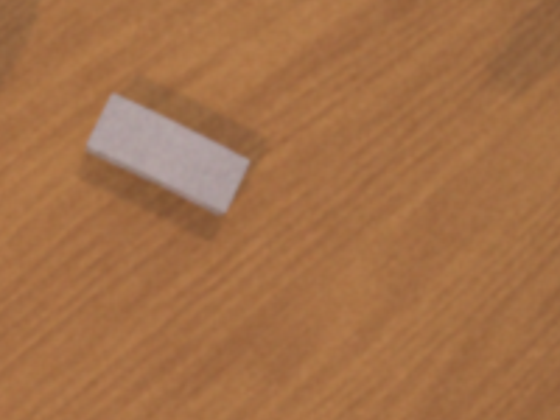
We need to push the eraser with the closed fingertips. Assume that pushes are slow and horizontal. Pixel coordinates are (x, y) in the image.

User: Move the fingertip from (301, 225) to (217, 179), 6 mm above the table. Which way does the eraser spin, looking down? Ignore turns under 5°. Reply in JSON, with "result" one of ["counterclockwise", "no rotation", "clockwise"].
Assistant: {"result": "no rotation"}
